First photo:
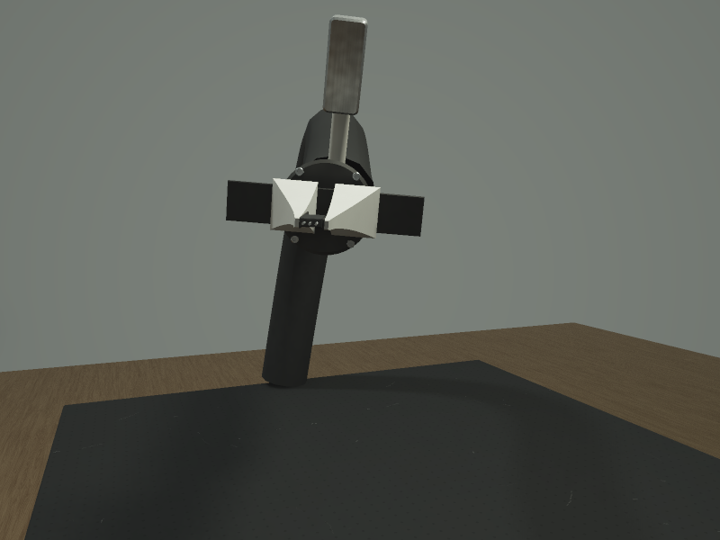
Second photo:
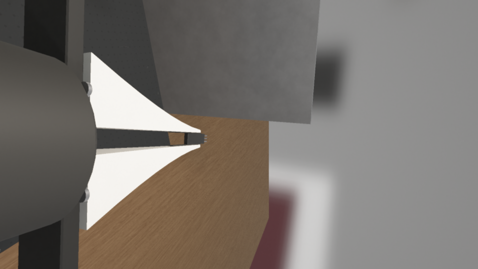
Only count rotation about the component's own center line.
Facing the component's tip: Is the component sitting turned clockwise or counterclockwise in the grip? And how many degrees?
Counterclockwise, 2°

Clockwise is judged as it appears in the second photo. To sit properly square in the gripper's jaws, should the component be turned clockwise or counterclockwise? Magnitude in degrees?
Counterclockwise, 2°

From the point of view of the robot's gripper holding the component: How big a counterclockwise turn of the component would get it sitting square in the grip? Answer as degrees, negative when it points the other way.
2
